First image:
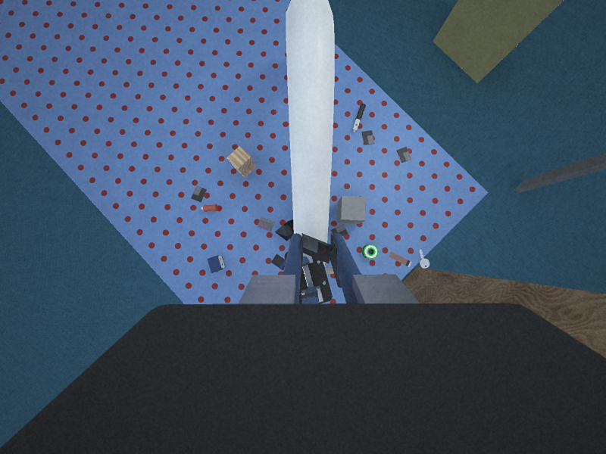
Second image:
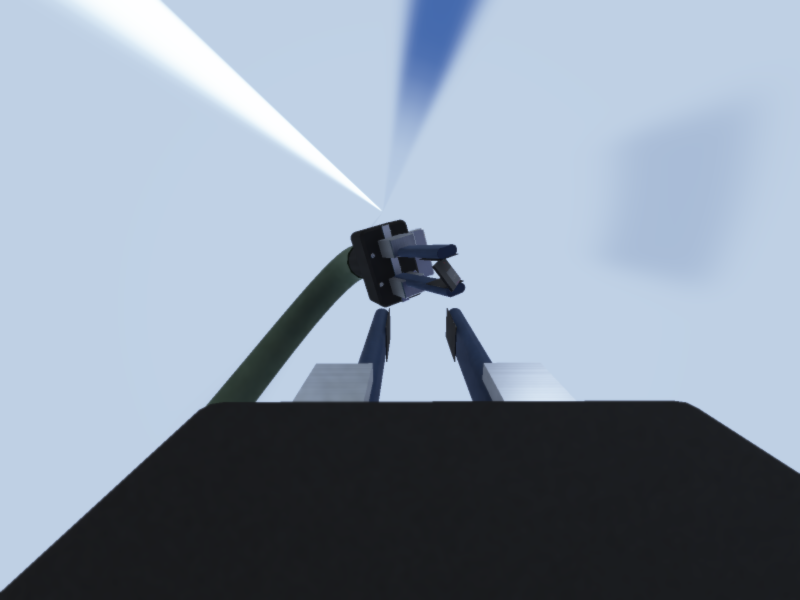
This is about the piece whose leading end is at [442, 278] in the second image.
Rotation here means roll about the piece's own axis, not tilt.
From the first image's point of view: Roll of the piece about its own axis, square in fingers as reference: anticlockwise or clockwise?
Clockwise

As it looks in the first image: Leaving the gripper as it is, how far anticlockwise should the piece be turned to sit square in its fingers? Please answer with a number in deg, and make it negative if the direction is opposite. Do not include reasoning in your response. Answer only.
+24.8

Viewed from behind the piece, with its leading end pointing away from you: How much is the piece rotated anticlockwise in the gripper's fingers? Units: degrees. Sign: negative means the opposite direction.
-24.8

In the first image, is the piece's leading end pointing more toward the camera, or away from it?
Away

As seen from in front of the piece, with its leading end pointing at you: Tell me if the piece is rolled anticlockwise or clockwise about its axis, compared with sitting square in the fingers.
Anticlockwise
